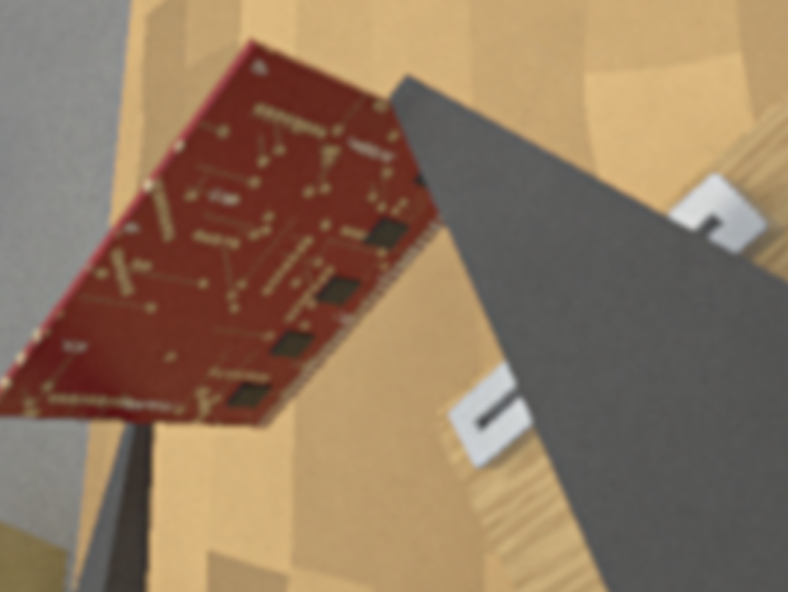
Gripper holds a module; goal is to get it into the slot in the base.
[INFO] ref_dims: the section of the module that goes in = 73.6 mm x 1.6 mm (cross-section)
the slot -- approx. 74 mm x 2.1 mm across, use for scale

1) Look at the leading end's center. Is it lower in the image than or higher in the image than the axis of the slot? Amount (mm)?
0.8 mm higher
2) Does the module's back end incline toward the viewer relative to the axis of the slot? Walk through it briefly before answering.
If it were straight, the module would be seen about 45° from end-on
It's seen about 37° from end-on
Its back end leans 45 - 37 = 8° toward the viewer, so its leading end points away from the viewer
Answer: yes
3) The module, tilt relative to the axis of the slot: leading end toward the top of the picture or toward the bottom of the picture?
down
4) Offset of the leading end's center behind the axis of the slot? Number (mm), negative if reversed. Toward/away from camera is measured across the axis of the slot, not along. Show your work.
Leading end at [377, 297], slot at [586, 331]
Gap along the axis ≈ 56.4 mm
Pushed straight in, it lands at [559, 324]
Its miss has a component of 27.3 px away from the viewer
Scale that way ≈ 4.13 px/mm
Offset = 27.3 / 4.13 = 6.6 mm
Answer: 6.6
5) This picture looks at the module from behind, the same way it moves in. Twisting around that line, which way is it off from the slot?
Counterclockwise.
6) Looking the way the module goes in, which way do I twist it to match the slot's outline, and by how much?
Clockwise, 7°
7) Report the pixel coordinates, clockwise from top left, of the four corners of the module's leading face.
[496, 156], [501, 162], [272, 423], [268, 417]
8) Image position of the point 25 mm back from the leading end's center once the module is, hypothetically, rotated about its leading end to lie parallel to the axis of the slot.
[275, 282]
